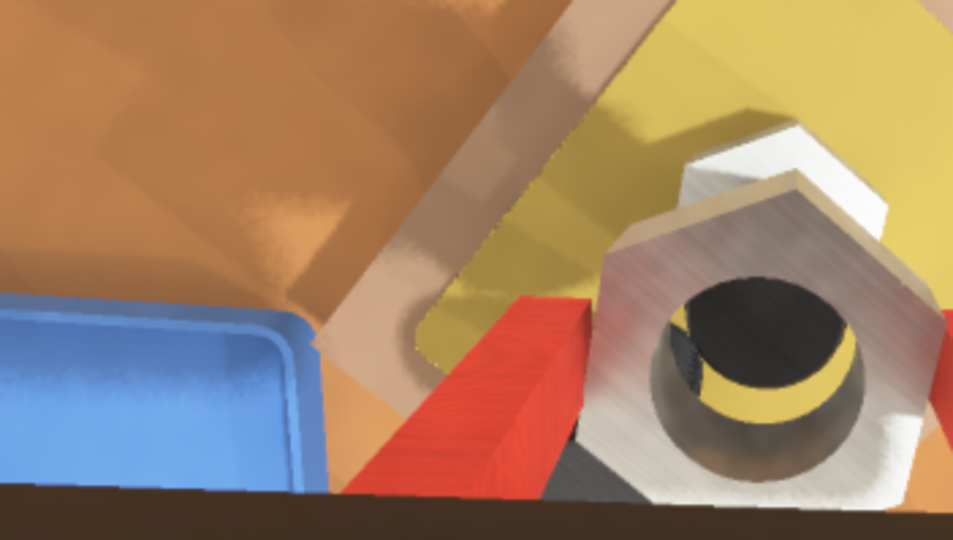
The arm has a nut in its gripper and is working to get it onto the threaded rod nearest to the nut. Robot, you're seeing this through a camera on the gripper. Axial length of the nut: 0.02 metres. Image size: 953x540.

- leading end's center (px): [762, 335]
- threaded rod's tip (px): [766, 313]
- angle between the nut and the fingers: 2 deg
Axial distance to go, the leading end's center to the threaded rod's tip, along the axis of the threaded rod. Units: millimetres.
Hard to tell from nearly end-on: about 8 to 24 mm. A look from the side would settle it.
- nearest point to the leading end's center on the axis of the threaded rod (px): [763, 335]
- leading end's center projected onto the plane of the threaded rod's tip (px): [765, 313]
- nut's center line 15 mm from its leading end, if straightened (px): [758, 368]
